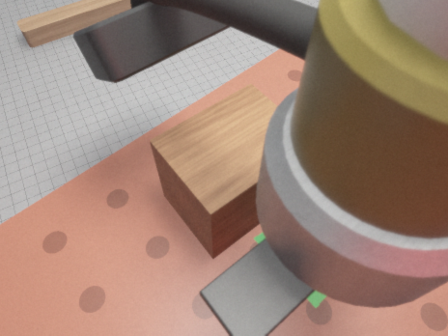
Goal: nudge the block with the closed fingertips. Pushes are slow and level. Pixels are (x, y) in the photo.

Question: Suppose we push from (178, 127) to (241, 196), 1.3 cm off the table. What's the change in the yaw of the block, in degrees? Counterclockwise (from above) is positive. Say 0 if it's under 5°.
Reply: 0
